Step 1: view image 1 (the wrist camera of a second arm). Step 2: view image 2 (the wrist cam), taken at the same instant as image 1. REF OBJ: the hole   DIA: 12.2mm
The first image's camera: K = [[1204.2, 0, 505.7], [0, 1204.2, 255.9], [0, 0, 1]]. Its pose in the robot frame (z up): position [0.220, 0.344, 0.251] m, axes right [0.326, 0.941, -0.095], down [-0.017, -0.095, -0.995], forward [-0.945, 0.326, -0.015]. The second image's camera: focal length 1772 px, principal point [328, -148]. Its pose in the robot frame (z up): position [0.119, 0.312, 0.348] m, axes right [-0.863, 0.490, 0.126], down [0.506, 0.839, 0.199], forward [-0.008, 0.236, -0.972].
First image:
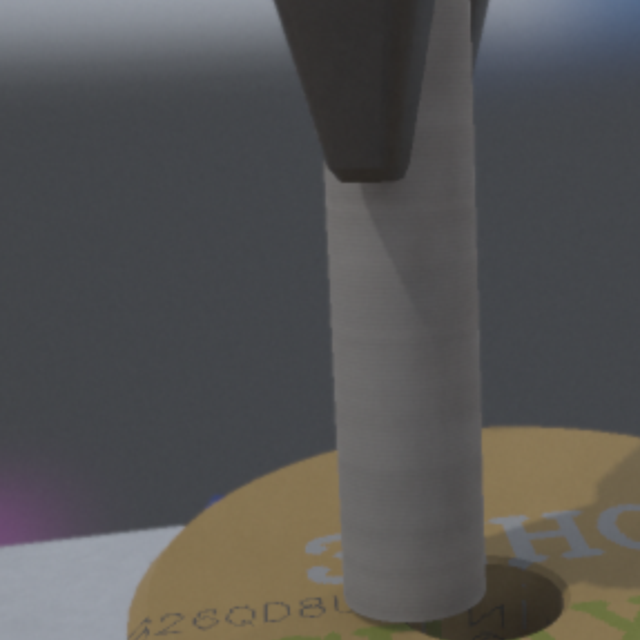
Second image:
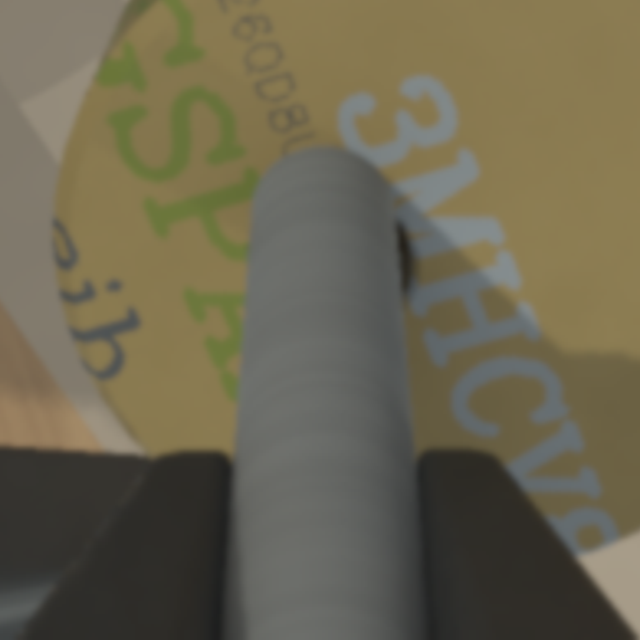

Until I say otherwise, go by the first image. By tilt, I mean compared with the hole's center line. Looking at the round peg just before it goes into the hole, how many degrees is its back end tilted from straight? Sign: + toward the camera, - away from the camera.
-4.3°
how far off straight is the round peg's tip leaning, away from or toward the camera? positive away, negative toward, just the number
-4.3°
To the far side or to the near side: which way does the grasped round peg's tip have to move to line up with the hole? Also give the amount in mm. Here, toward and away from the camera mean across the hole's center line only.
Near side, 0.5 mm
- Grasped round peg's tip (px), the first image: [415, 590]
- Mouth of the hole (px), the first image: [482, 596]
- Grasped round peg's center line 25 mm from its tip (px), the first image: [403, 261]
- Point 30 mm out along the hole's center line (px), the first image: [471, 202]
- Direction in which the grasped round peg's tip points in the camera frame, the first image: [0.02, 0.99, 0.15]
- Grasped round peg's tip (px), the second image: [323, 210]
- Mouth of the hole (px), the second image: [332, 266]
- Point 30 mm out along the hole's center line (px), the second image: [299, 533]
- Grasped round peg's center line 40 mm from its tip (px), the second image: [325, 579]
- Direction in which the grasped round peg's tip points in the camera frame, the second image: [-0.01, -0.29, 0.96]
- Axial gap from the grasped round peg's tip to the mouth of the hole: 0.5 mm
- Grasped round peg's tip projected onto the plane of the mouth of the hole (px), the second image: [323, 207]
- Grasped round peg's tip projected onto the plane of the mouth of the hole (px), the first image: [415, 596]
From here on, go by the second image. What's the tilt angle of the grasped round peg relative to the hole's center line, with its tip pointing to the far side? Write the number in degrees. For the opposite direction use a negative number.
1.4
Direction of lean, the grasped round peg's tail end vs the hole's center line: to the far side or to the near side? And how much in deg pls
Near side, 1.4 degrees
